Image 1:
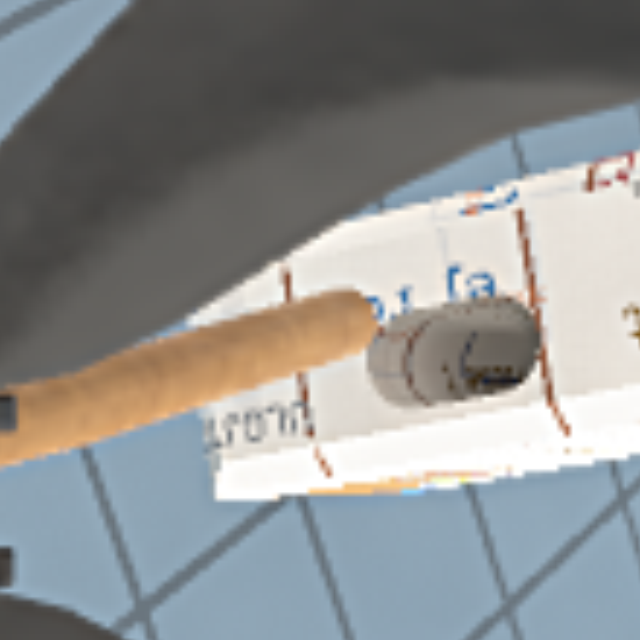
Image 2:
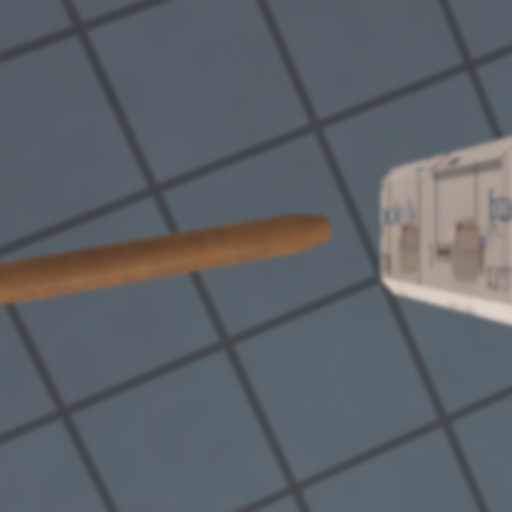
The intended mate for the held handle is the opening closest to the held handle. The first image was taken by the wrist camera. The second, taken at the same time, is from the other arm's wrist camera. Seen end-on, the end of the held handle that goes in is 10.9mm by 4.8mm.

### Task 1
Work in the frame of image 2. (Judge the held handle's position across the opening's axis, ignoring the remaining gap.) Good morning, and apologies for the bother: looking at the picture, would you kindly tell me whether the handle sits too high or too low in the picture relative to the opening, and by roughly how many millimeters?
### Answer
Too high, by 2.5 mm
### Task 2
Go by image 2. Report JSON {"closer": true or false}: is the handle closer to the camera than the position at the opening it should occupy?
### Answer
{"closer": false}
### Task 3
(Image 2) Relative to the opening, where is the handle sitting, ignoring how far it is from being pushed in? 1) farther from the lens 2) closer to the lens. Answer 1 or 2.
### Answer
1
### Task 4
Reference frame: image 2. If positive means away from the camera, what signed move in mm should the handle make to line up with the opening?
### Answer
-3.8 mm
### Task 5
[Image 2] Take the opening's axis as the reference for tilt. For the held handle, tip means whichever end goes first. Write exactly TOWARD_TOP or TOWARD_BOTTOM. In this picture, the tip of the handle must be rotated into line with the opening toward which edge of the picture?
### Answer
TOWARD_BOTTOM
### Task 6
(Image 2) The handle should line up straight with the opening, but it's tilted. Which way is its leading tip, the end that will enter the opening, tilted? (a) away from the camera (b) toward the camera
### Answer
b
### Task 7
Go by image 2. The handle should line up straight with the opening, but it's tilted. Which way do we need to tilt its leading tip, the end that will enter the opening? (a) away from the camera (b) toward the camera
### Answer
a
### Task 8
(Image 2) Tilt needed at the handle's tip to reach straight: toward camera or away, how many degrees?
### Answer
Away, 4°
